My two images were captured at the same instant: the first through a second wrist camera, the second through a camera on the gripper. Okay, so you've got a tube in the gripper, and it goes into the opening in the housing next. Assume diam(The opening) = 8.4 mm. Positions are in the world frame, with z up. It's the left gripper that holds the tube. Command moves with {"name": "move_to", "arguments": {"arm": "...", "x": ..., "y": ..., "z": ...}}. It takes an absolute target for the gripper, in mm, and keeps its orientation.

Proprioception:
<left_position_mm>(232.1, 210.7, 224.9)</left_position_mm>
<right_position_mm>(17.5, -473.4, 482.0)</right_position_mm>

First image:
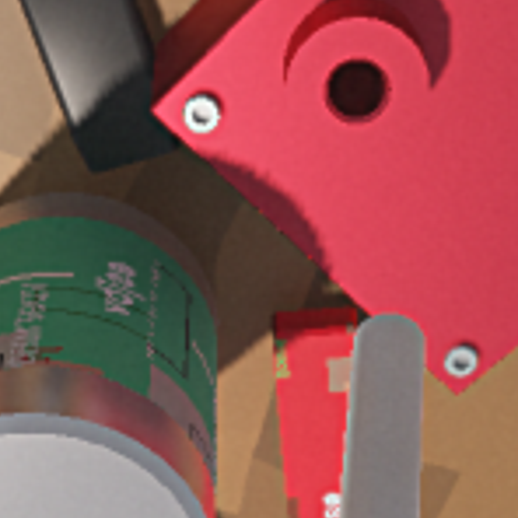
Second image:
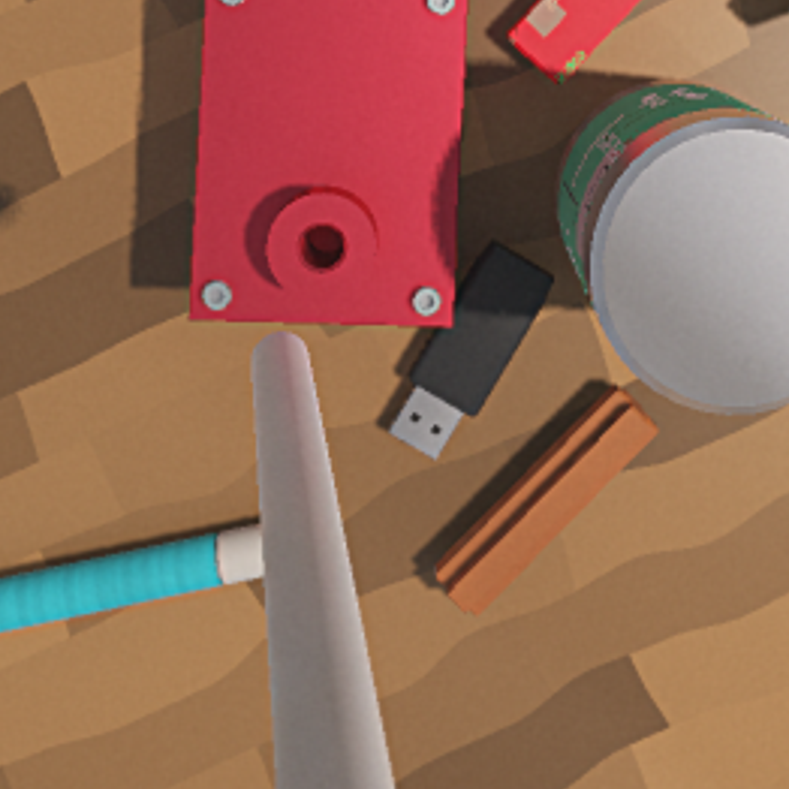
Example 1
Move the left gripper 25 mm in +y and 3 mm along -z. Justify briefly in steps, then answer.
Now at (232.1, 210.7, 224.9)
Move by (0.0, 25.0, -3.0)
x: 232.1 + 0.0 = 232.1
y: 210.7 + 25.0 = 235.7
z: 224.9 - 3.0 = 221.9
Answer: {"name": "move_to", "arguments": {"arm": "left", "x": 232.1, "y": 235.7, "z": 221.9}}
